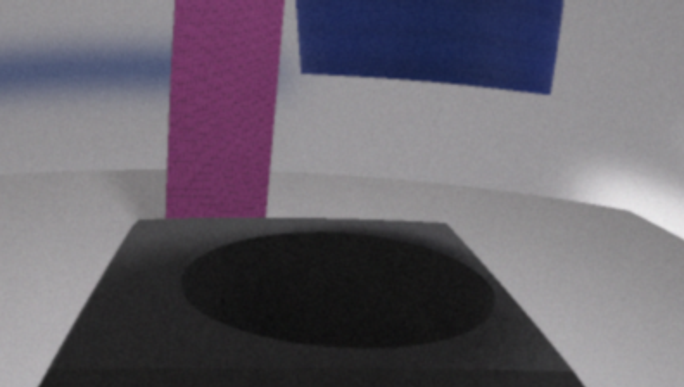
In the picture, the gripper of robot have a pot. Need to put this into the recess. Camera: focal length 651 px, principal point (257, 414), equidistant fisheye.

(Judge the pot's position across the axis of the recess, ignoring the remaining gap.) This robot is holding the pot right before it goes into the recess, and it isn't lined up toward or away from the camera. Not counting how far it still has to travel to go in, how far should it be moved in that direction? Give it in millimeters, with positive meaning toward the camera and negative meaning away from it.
+18.2 mm
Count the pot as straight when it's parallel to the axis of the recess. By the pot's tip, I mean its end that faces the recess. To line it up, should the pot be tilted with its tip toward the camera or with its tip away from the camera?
Tilt it 2° with its tip away from the camera.
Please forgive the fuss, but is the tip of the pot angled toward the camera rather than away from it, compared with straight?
Yes
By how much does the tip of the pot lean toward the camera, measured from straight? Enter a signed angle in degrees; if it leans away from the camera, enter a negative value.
2°
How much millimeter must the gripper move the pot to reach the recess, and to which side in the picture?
11.2 mm to the left
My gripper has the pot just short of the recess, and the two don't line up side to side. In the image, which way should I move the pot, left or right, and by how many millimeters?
Left, 11.2 mm
